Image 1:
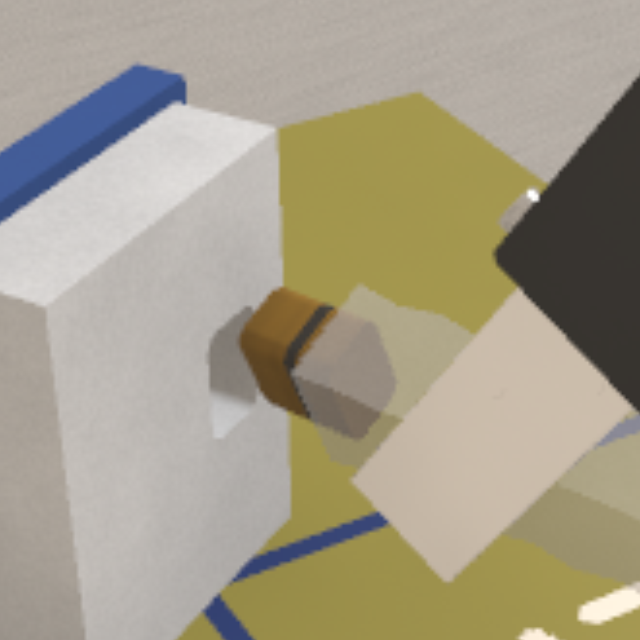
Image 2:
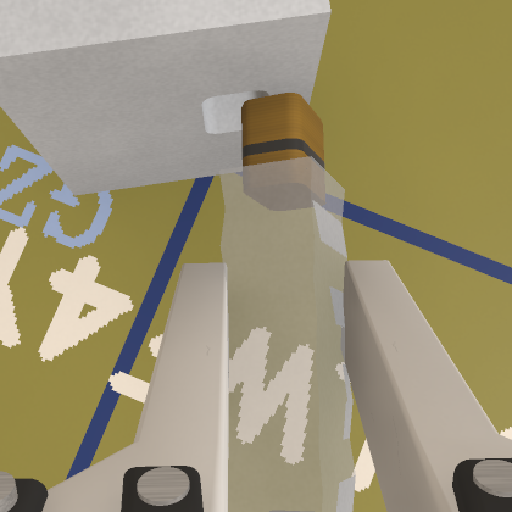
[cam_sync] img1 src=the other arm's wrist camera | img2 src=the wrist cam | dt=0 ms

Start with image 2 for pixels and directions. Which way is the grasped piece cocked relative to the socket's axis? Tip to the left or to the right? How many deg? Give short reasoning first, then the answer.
Tip at (283, 112)
50 mm back along its center line: (291, 414)
If it were straight, that would be at (333, 411)
The difference has a component of 41.6 px to the left
At about 6.3 px/mm, that's 41.6 / 6.3 = 6.6 mm
Its rear end leans asin(6.6 / 50) = 8° that way, so its tip points to the right
Final answer: right, 8 deg

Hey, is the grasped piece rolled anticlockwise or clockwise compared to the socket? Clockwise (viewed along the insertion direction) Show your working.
Across its tip, its midline runs from (256, 117) to (311, 107)
Matched to the socket, that would run from (254, 113) to (312, 112)
So it's rolled about 23° anticlockwise
Final answer: anticlockwise

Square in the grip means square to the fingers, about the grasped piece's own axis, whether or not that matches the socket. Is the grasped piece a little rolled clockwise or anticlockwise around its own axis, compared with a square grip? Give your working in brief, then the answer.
Across its tip, its midline runs from (256, 117) to (311, 107)
Square in the fingers, that would run from (254, 113) to (312, 112)
So it's rolled about 23° anticlockwise
Final answer: anticlockwise
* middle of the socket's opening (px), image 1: (233, 372)
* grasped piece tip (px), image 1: (273, 344)
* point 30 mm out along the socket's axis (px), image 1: (444, 439)
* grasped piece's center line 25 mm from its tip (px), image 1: (431, 409)
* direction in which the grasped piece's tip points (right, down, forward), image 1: [-0.81, -0.34, 0.48]
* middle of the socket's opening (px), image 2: (235, 113)
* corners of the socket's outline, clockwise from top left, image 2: (200, 98), (269, 88), (265, 126), (205, 135)
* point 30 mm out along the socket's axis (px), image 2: (263, 289)
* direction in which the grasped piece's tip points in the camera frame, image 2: [-0.02, -0.99, 0.12]
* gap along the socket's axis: 1.0 mm
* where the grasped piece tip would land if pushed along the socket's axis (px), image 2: (282, 106)
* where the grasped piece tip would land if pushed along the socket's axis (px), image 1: (266, 342)

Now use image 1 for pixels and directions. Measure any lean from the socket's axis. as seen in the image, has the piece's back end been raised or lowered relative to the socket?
it's been lowered.

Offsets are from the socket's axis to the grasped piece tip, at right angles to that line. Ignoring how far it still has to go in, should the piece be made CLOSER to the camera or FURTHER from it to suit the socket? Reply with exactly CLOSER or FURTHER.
CLOSER

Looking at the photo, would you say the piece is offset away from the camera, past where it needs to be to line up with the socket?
Yes
